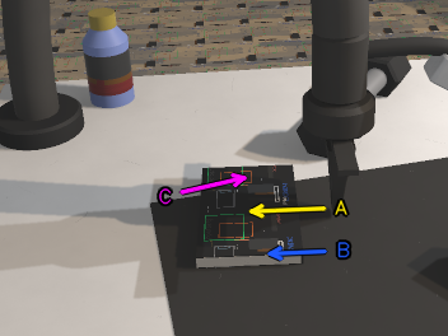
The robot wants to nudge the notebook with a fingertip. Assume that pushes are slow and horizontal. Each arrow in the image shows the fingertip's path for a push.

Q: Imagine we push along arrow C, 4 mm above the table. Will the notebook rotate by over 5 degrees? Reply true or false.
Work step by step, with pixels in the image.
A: The push goes from [182, 192] to [243, 177].
In the image, it goes mostly right.
The center of mass is at [248, 212].
The push's line passes above the center of mass.
Pushing right, above the center of mass, turns it clockwise.
Answer: true
